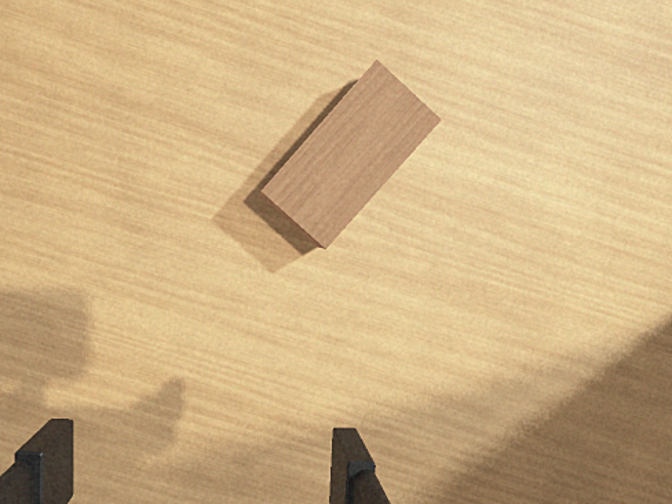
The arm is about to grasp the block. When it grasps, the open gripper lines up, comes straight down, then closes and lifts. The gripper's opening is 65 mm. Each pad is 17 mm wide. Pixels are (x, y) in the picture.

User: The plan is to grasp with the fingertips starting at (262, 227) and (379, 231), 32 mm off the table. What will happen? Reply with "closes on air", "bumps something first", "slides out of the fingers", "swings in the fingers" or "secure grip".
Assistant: slides out of the fingers
